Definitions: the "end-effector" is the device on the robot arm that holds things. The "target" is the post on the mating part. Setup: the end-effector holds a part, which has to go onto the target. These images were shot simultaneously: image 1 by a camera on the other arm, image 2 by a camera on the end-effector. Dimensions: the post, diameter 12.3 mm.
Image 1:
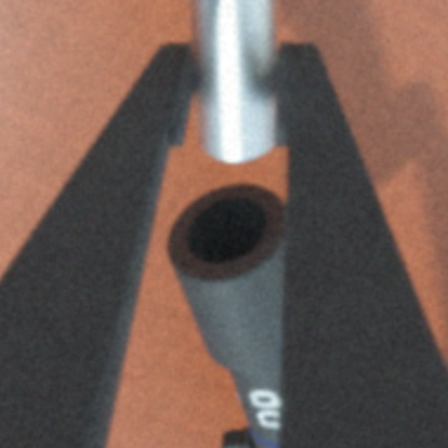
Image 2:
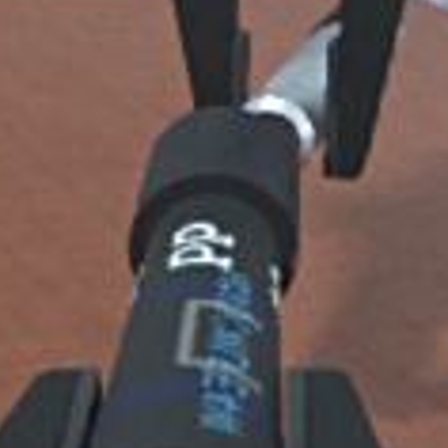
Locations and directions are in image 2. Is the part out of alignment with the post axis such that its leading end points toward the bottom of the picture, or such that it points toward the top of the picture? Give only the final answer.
Up
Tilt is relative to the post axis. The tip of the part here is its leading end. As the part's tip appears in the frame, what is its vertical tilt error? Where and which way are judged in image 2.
Tip tilted up
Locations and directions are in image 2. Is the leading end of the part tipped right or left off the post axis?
Left
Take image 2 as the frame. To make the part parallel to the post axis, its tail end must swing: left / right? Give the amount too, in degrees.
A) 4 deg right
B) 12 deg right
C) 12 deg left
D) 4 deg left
C
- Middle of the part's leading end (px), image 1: (227, 229)
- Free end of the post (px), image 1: (238, 142)
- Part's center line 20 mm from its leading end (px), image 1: (256, 311)
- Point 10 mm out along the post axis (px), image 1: (240, 196)
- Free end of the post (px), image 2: (269, 142)
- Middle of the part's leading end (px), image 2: (223, 176)
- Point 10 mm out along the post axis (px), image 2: (252, 162)
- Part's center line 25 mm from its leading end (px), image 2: (212, 264)
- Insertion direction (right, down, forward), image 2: [0.19, -0.31, 0.93]
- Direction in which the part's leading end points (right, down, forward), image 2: [-0.01, -0.41, 0.91]
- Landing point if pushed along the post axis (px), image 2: (253, 142)
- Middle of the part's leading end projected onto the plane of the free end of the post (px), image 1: (223, 142)
